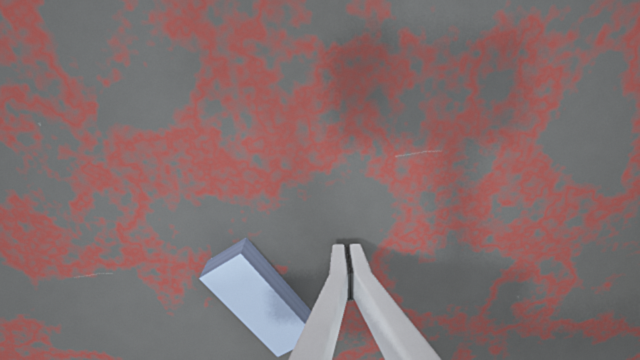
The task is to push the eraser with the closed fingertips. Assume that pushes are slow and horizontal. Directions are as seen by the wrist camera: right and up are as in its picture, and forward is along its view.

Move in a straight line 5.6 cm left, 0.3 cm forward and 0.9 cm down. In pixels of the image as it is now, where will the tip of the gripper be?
[216, 275]

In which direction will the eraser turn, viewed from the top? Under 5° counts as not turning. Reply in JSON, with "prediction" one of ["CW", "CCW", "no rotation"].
{"prediction": "CCW"}

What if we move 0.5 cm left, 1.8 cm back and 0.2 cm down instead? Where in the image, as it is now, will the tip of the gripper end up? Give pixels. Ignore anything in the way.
[335, 272]

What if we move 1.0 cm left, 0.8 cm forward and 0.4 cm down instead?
[323, 260]

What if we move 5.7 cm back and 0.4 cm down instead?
[364, 322]
